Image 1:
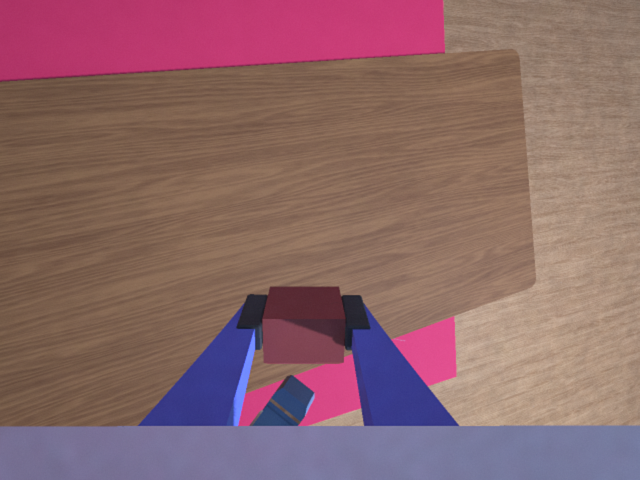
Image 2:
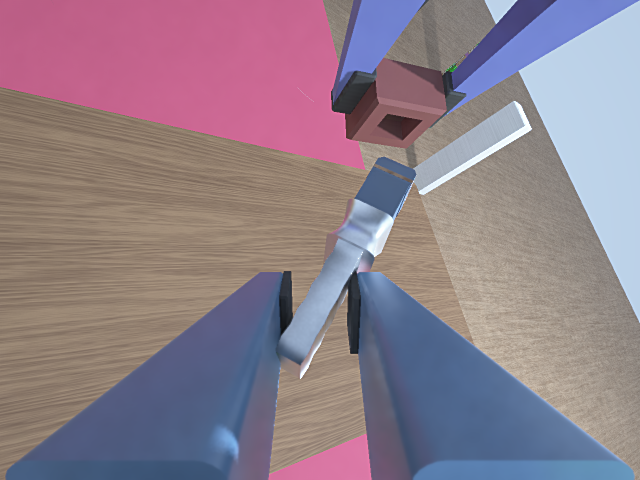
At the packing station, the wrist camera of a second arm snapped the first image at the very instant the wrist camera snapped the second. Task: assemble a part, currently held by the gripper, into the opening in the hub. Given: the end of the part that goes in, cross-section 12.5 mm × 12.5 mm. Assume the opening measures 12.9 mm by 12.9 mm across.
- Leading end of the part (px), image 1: [299, 390]
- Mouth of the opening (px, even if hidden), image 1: [304, 345]
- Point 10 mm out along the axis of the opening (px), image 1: [304, 371]
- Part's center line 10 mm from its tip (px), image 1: [284, 411]
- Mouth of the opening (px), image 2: [395, 127]
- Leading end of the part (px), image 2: [395, 173]
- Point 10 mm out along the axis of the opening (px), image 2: [398, 155]
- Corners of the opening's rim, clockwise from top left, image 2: [387, 113], [423, 120], [402, 140], [369, 135]
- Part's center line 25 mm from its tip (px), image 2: [362, 233]
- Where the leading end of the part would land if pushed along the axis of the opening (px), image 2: [391, 125]
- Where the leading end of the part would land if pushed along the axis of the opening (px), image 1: [299, 346]
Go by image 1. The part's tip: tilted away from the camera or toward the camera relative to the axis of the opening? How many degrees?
0.6° away
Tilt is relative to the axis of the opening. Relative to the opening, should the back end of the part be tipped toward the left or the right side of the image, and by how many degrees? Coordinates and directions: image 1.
Toward the right side, 31.8 degrees
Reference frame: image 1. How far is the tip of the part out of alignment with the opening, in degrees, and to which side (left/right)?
31.8 degrees, right
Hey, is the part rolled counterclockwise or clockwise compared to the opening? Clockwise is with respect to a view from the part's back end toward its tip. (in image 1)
Counterclockwise
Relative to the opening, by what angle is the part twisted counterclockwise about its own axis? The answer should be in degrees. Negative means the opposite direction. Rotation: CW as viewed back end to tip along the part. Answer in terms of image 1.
18.7
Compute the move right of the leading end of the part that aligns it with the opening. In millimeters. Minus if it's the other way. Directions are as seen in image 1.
1.8
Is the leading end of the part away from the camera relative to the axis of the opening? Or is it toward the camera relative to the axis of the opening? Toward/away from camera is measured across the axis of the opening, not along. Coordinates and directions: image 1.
Toward
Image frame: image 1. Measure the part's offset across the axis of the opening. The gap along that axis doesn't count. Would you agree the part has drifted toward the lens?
Yes
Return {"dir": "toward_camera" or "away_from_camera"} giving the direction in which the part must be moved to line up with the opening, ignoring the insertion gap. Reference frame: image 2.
{"dir": "away_from_camera"}
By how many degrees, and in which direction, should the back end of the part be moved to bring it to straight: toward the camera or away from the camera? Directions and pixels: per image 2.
18.6°, away from the camera
